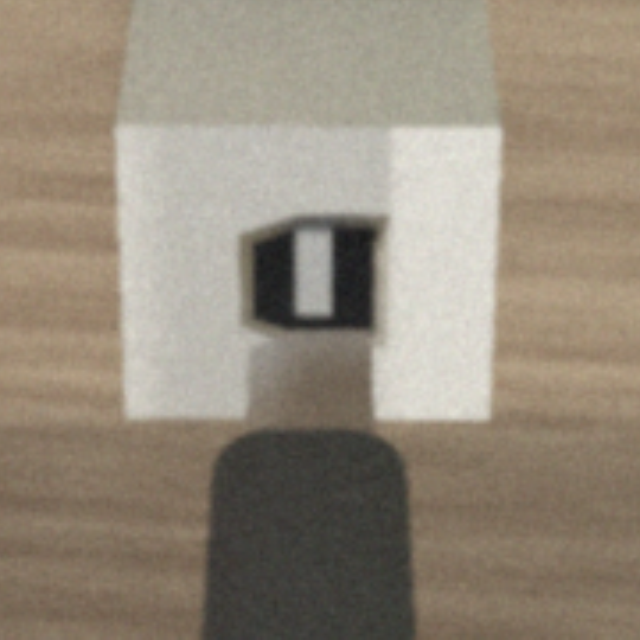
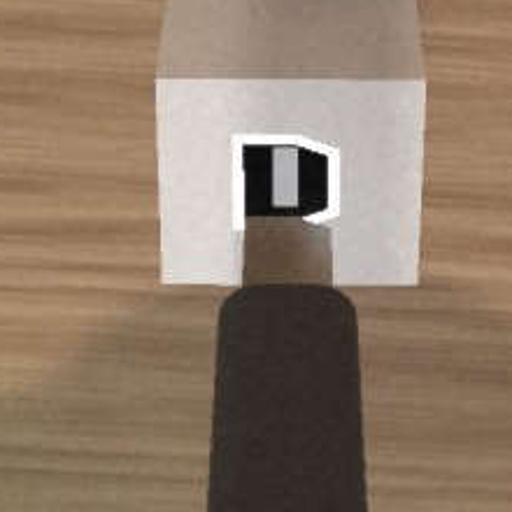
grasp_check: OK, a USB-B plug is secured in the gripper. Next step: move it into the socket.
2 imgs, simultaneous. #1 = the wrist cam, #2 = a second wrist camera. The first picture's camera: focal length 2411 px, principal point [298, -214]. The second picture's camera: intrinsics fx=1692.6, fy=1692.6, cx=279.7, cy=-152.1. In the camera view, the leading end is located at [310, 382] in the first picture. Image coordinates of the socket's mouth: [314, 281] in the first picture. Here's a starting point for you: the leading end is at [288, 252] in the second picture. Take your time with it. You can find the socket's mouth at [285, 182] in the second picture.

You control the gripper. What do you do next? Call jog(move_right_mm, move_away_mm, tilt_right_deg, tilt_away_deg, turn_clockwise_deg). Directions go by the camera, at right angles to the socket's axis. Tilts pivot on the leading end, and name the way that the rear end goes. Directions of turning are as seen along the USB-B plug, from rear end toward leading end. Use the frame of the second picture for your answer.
jog(-0.2, 0.0, 0, 0, 0)
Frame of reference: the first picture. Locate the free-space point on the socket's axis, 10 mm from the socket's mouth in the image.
[313, 381]
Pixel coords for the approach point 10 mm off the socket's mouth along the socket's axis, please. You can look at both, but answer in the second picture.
[285, 252]
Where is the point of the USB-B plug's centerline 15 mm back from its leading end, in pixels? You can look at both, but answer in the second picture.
[287, 375]
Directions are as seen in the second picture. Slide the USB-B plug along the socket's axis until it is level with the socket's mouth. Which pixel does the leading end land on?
[288, 182]
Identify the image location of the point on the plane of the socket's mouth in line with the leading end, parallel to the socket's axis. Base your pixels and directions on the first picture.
[310, 281]
